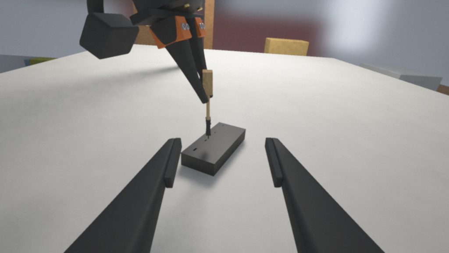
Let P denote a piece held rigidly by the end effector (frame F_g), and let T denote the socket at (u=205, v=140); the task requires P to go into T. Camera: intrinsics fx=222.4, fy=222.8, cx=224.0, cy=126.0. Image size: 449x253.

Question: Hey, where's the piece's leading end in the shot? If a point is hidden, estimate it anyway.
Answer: (208, 138)
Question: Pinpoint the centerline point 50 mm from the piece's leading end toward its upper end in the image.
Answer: (207, 94)
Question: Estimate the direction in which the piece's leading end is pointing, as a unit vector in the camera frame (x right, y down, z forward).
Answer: [-0.02, 0.89, 0.46]
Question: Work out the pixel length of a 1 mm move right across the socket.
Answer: 0.9
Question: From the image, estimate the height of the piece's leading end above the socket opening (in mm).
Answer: 10.1 mm
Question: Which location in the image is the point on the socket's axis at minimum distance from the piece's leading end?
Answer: (206, 132)
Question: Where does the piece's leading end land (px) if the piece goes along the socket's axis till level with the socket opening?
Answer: (207, 146)
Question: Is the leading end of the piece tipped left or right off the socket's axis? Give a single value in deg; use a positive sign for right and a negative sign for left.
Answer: 3
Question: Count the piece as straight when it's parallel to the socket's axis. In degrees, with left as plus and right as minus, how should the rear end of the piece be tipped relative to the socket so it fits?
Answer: -3°
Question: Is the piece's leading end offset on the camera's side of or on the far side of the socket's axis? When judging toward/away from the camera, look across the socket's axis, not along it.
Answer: Camera's side
